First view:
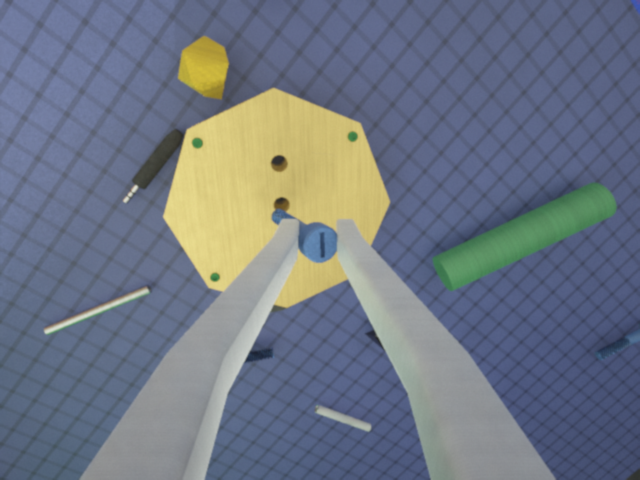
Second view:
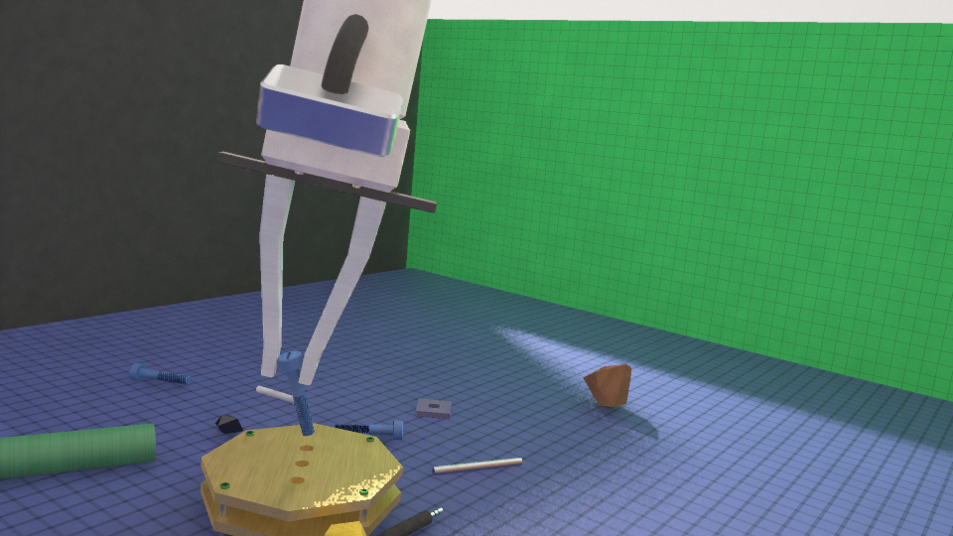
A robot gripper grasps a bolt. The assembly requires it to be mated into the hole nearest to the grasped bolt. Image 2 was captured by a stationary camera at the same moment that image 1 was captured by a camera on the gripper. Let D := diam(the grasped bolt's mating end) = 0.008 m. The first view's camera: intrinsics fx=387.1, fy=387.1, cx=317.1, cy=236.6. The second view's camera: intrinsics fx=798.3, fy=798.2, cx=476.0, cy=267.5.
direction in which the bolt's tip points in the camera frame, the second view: [0.17, 0.95, 0.27]
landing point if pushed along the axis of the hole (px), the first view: [276, 205]
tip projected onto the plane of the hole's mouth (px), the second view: [307, 463]
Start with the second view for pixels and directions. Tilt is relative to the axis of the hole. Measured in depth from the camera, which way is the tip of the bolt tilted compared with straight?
Away from the camera
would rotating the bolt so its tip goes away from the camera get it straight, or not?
no
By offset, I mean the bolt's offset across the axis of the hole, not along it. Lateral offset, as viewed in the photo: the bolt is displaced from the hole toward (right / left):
Right
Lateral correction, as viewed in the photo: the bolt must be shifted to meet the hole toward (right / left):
Left
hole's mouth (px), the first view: [281, 205]
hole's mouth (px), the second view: [302, 463]
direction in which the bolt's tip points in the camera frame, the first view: [-0.41, -0.25, 0.88]
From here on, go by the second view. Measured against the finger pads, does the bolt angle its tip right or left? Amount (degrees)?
24° right
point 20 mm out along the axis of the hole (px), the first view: [284, 215]
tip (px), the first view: [278, 216]
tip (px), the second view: [308, 433]
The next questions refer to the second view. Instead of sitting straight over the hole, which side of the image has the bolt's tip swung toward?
Right
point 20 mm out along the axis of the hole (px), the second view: [303, 434]
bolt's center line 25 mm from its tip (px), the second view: [299, 397]
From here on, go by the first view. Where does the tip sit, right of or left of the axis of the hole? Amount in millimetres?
3.0 mm left
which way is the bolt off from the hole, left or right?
left
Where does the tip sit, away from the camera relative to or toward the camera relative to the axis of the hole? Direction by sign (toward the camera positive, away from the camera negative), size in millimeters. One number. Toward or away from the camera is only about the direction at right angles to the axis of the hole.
0.6
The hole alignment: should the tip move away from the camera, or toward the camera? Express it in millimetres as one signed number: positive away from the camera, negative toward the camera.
0.6
